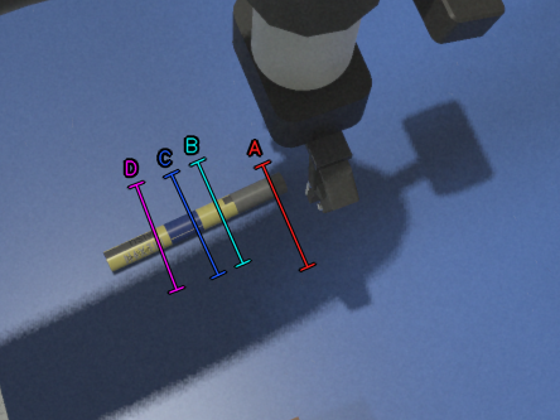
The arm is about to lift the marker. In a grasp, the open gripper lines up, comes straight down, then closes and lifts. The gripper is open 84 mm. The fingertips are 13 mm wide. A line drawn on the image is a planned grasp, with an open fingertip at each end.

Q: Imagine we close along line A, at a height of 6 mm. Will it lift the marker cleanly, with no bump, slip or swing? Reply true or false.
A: true
